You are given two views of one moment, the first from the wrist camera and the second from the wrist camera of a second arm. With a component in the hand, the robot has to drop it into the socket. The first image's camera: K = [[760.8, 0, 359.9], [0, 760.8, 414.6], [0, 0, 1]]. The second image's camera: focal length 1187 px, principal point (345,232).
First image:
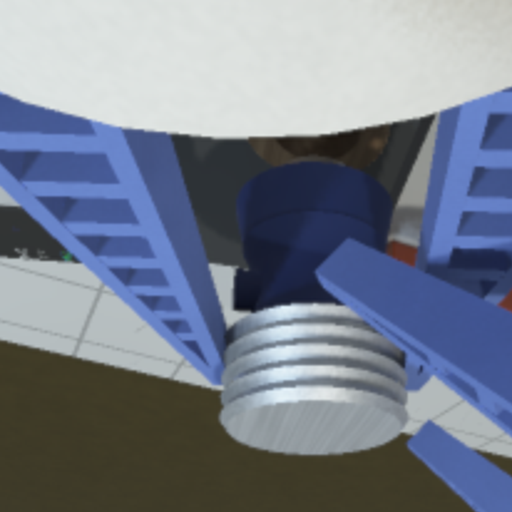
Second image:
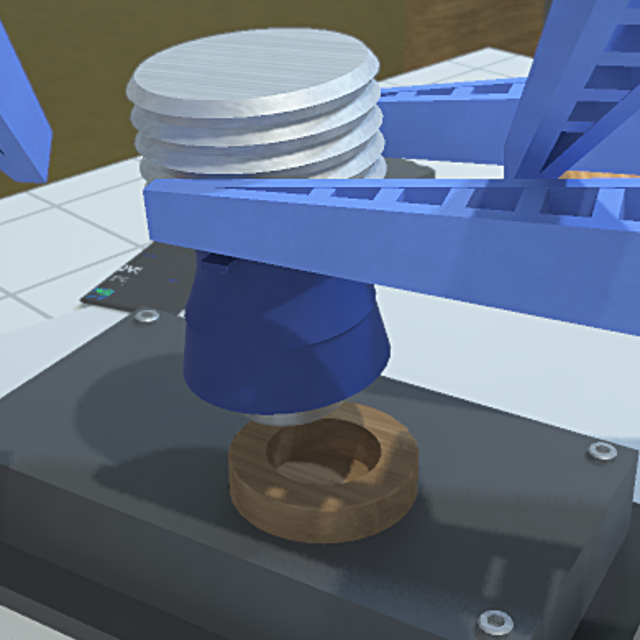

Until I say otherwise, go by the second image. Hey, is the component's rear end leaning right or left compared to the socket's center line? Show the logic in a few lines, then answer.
Leading end at (291,394)
50 mm back along its center line: (259,126)
If it were straight, that would be at (288,124)
The difference has a component of 29.0 px left
At about 6.35 px/mm, that's 29.0 / 6.35 = 4.6 mm
Its rear end leans asin(4.6 / 50) = 5° that way, so its leading end points right
So: left
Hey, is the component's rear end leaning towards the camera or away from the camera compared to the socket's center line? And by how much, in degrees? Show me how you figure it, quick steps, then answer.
Leading end at (291,394)
50 mm back along its center line: (259,126)
If it were straight, that would be at (288,124)
The difference has a component of 1.4 px towards the camera
At about 2.09 px/mm, that's 1.4 / 2.09 = 0.7 mm
Its rear end leans asin(0.7 / 50) = 1° that way, so its leading end points away from the camera
So: towards, 1 deg
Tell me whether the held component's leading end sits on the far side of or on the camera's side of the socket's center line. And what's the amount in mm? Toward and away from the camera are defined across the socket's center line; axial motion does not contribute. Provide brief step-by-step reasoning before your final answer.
The second image: leading end at (291,394), socket at (323,450)
The first image: leading end at (314,182), socket at (316,129)
Let g be the gap along the axis, d the offset away from the second image's camera, and s the offset to the right in the second image
s ≈ -5.6 mm
In the second image it looks 9.6 mm out along the axis: 0.82 g + 0.57 d + 0.01 s = 9.6
In the first image it looks 0.3 mm across the axis (right is positive): -0.92 d - 0.38 s = 0.3
Solving: g = 10.4 mm, d = 2.0 mm
So: far side, 2.0 mm
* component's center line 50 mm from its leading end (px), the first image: (314,382)
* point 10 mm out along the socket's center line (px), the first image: (314,163)
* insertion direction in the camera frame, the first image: [0.02, -0.91, 0.41]
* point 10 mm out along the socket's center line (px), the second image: (323,402)
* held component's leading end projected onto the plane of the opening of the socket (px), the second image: (292,444)
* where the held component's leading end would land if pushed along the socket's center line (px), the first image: (316,148)
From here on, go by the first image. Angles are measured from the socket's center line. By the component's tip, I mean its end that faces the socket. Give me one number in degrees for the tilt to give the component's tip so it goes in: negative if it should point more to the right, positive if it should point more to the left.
-3°
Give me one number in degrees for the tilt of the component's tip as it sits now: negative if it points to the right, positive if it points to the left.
+3°
